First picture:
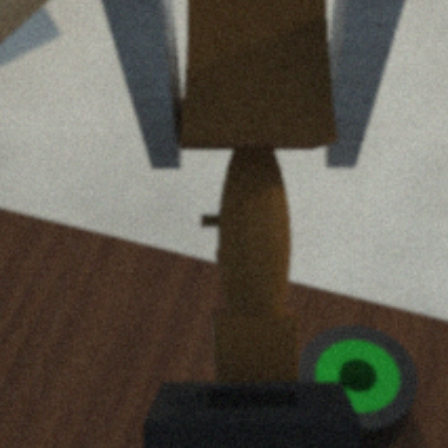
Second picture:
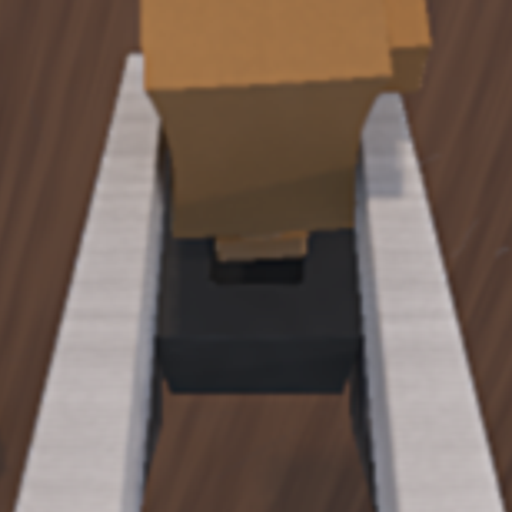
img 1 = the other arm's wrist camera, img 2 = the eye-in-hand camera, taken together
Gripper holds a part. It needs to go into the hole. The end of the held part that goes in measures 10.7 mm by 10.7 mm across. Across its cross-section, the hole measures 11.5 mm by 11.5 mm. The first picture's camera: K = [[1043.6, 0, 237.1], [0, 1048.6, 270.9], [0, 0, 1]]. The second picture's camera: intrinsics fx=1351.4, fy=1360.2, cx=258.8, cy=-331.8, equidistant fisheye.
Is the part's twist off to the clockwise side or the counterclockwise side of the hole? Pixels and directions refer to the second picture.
counterclockwise
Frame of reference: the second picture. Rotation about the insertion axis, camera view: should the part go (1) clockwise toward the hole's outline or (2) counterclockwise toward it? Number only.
1
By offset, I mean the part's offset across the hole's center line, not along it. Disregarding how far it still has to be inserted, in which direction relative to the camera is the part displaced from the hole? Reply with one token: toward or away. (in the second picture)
away
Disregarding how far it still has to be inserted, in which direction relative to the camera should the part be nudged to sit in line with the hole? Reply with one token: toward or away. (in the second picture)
toward
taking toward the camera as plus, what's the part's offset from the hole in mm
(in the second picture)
-2.1 mm
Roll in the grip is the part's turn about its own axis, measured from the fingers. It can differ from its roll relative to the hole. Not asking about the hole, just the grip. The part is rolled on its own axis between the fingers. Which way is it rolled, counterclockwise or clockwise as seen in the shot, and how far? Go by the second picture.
Counterclockwise, 4°
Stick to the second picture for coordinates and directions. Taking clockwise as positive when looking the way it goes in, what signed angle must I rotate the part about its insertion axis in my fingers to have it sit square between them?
4°
